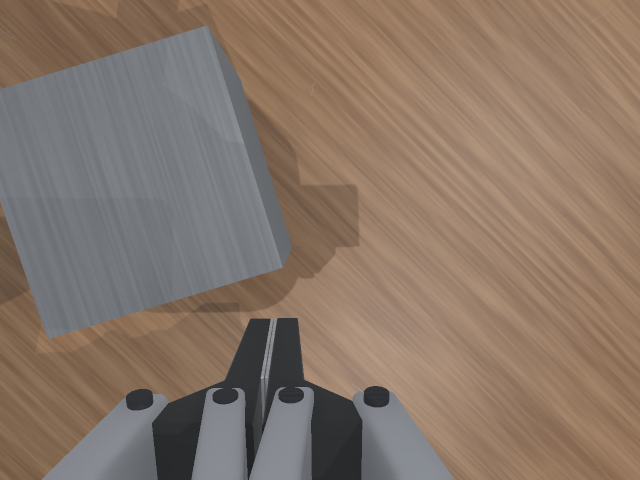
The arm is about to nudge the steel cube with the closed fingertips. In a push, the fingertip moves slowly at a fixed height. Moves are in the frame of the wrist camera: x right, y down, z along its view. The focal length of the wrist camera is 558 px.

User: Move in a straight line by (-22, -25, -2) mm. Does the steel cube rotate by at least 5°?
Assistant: No
